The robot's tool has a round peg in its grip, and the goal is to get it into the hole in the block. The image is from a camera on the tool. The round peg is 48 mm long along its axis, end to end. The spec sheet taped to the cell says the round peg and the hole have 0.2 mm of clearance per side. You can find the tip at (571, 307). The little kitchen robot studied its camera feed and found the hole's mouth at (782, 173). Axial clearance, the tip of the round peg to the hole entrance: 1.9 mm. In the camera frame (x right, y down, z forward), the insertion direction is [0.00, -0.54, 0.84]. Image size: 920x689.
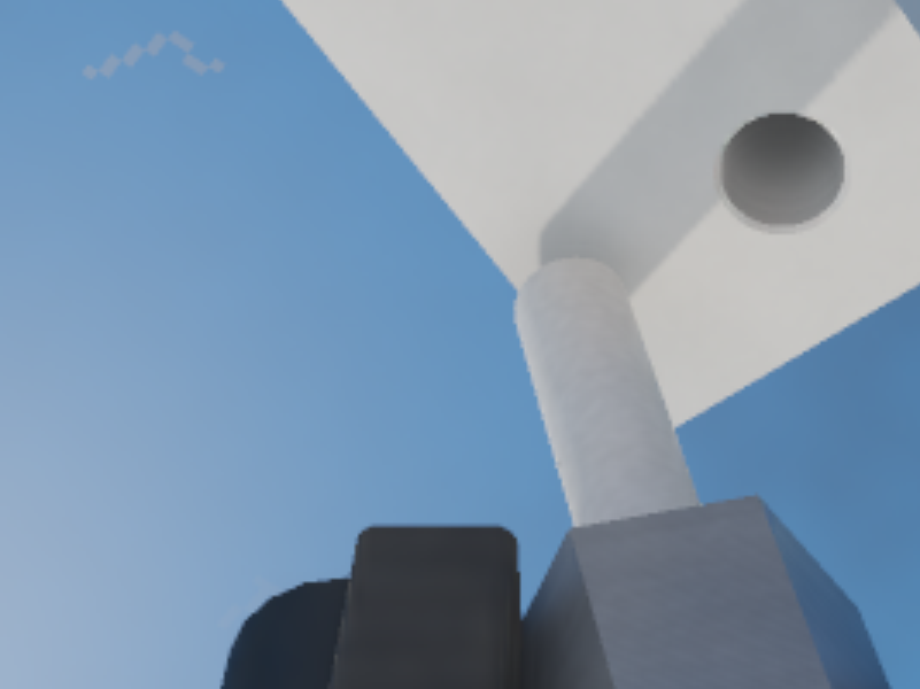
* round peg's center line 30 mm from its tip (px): (689, 681)
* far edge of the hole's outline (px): (779, 228)
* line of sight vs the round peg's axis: 32.1°
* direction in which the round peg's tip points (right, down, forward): [-0.20, -0.57, 0.80]
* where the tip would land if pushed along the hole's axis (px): (572, 288)
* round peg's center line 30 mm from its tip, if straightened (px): (539, 663)
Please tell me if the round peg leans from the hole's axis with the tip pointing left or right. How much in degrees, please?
left, 11.7°
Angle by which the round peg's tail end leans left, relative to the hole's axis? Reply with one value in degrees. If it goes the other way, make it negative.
-11.7
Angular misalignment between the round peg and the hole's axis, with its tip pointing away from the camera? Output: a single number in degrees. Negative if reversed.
-2.2
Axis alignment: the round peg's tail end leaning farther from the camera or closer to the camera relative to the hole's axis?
farther
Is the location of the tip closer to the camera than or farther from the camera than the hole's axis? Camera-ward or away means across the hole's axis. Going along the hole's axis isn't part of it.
farther
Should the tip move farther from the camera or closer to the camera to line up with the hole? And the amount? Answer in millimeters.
closer, 6.6 mm
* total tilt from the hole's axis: 11.9°
